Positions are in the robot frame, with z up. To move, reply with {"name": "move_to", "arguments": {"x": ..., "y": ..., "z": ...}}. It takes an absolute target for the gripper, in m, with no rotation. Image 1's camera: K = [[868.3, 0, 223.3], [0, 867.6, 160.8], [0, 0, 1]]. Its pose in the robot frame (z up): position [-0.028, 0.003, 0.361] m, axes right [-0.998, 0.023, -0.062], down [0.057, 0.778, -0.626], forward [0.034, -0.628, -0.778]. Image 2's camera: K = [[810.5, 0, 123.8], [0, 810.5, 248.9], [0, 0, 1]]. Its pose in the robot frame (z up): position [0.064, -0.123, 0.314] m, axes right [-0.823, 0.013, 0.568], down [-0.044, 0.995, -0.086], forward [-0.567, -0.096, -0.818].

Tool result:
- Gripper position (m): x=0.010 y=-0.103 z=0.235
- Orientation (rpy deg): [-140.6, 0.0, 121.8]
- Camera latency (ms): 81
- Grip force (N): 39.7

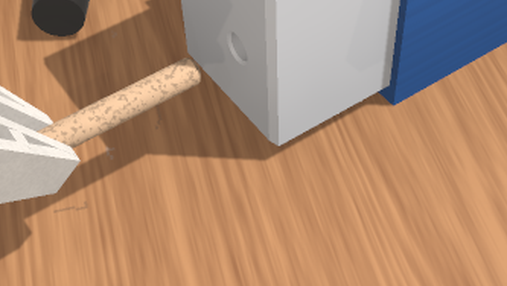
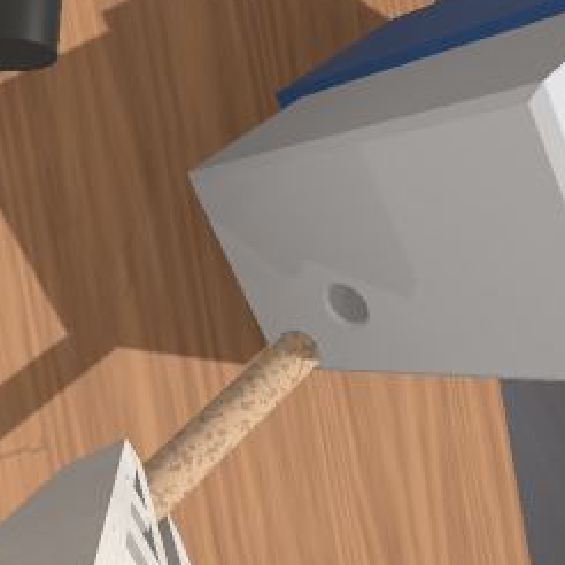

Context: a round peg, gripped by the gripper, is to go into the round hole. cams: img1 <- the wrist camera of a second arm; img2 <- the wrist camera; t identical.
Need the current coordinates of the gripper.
x=0.010 y=-0.103 z=0.235
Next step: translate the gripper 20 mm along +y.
{"name": "move_to", "arguments": {"x": 0.010, "y": -0.083, "z": 0.235}}
